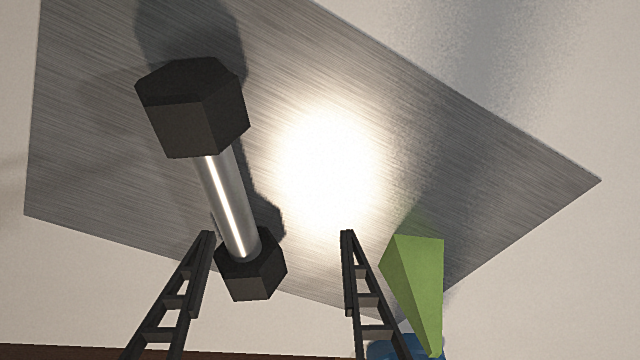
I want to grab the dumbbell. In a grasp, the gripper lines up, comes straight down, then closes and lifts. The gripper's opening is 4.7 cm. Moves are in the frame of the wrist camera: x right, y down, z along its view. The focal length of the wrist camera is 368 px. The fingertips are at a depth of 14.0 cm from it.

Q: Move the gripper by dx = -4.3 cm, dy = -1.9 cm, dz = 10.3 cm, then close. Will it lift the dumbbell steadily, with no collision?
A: Yes.

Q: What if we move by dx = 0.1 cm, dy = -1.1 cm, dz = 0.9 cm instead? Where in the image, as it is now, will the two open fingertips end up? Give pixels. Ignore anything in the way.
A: (225, 204) and (342, 204)

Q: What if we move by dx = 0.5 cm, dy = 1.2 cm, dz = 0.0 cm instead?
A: (230, 267) and (354, 266)

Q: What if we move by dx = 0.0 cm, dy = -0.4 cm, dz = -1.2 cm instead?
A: (206, 229) and (341, 228)

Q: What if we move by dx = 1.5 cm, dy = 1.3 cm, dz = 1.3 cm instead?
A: (261, 260) and (373, 259)

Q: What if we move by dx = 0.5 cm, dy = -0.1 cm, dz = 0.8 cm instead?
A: (233, 230) and (350, 229)

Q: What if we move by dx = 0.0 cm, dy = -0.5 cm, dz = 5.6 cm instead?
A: (245, 210) and (334, 209)

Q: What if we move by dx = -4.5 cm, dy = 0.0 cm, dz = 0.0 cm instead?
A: (96, 235) and (221, 234)
